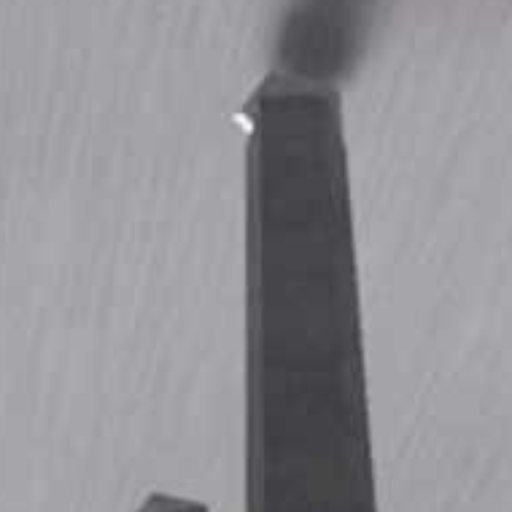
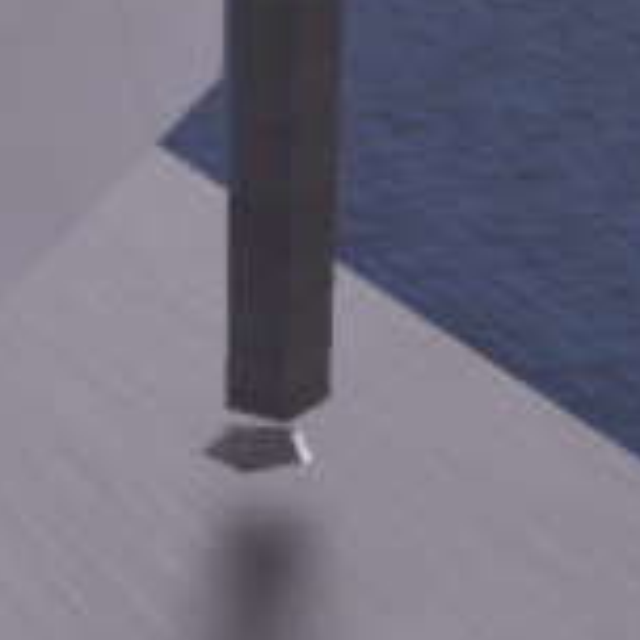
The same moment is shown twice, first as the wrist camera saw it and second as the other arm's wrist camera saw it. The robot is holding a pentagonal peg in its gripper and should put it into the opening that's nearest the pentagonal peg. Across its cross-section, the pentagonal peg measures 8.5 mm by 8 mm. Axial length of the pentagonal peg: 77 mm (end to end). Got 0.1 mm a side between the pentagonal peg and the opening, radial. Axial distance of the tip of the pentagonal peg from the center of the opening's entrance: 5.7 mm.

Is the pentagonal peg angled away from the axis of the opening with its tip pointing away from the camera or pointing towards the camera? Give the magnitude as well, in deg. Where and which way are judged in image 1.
5° away
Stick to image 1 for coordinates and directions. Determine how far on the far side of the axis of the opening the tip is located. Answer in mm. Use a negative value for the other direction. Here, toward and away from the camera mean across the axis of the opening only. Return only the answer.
-2.7
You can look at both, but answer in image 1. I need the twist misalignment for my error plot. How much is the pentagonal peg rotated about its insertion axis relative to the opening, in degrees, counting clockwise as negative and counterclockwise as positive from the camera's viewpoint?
18°
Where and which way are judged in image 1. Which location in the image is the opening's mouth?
(294, 119)
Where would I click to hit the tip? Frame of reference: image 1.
(294, 133)
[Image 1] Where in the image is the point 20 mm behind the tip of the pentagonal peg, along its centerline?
(300, 275)
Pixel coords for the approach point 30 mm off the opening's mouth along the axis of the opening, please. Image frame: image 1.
(250, 353)
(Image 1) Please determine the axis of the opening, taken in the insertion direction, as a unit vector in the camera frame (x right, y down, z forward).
[0.01, -0.75, 0.66]
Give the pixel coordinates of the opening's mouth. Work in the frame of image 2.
(254, 446)
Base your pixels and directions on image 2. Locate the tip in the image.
(275, 394)
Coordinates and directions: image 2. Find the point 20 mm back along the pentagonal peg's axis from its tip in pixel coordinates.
(280, 173)
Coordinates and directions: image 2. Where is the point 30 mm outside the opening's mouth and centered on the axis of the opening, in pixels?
(278, 98)
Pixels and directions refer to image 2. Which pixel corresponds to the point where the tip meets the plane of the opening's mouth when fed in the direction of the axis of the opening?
(270, 459)
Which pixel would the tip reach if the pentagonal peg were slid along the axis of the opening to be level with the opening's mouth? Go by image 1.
(301, 94)
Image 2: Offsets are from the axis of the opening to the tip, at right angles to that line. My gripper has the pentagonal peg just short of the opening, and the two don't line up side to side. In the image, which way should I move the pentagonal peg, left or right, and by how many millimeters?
Left, 1.3 mm
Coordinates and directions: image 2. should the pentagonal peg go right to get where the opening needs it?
no
